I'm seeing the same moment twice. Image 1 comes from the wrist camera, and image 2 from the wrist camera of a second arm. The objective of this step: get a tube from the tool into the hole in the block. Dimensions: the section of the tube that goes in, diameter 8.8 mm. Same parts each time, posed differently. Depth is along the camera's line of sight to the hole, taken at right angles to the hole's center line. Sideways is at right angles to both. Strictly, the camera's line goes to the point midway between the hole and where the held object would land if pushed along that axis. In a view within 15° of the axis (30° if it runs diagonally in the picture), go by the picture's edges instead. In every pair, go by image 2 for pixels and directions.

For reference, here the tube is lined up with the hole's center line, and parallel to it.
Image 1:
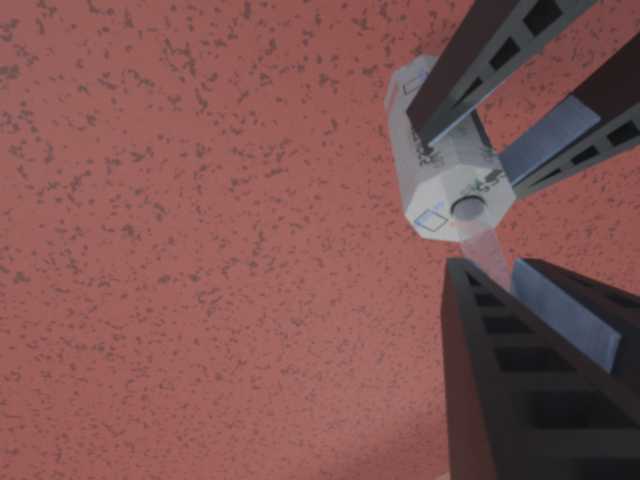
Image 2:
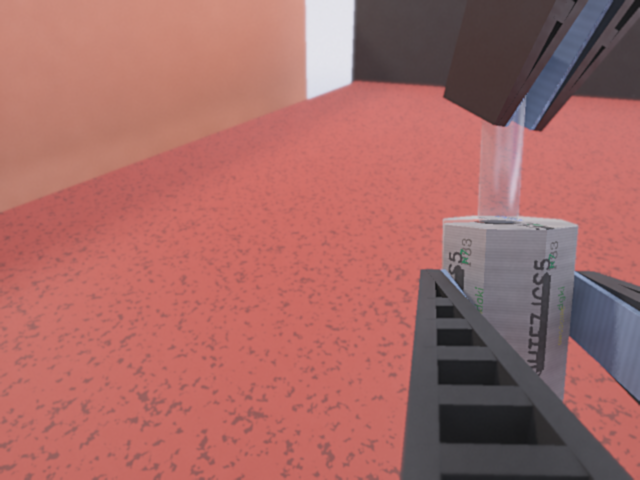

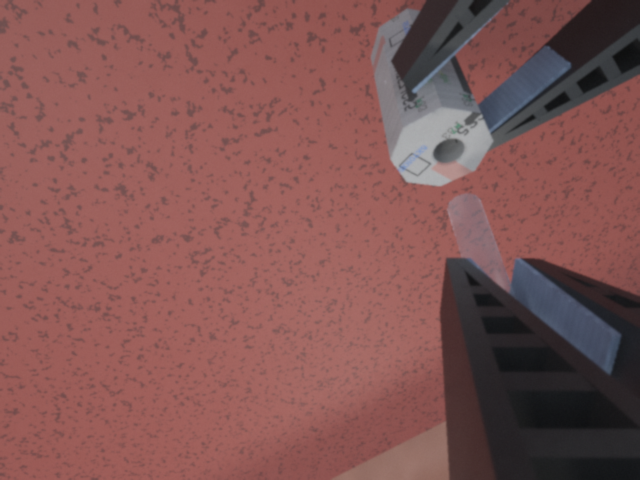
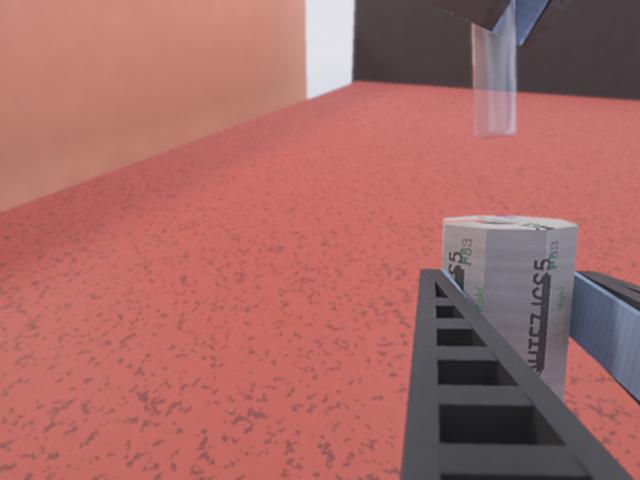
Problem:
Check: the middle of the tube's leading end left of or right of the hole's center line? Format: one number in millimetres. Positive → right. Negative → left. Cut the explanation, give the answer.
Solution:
-1.4
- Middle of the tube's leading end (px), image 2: (495, 137)

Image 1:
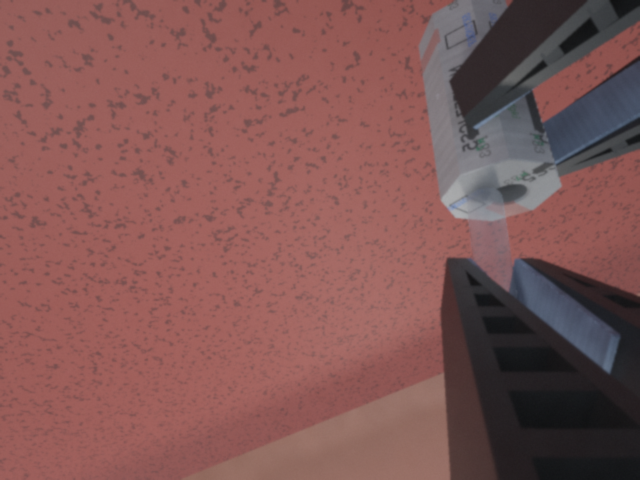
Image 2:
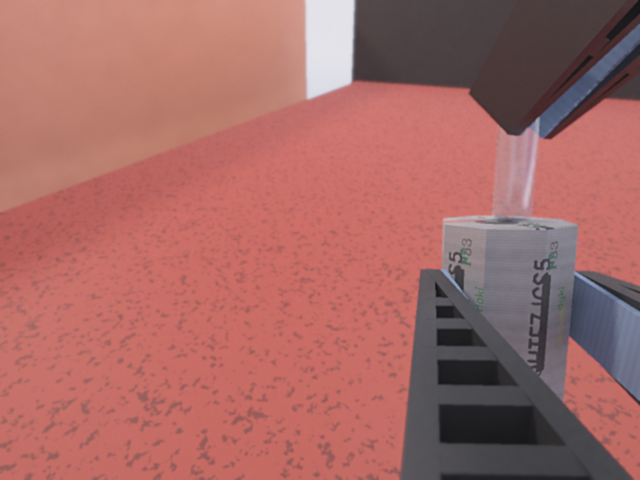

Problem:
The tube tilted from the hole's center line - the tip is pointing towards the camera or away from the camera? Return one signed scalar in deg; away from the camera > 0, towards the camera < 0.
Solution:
-3

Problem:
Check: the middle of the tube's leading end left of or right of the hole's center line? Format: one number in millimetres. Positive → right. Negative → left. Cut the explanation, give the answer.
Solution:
3.0
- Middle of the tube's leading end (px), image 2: (511, 218)

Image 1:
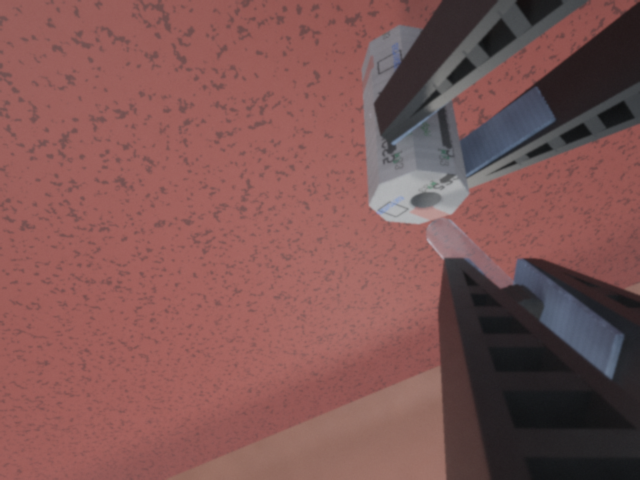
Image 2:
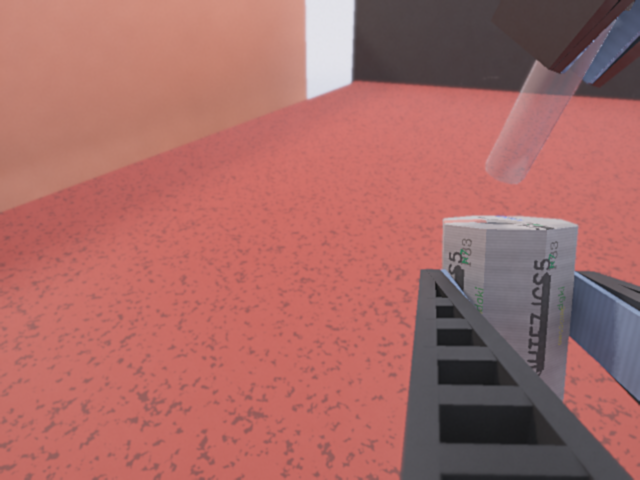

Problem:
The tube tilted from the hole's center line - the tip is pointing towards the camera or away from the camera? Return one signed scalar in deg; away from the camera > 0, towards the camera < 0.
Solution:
27

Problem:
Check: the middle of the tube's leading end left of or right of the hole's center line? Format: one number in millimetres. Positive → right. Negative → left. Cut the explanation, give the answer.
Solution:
0.6
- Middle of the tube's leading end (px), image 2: (503, 174)
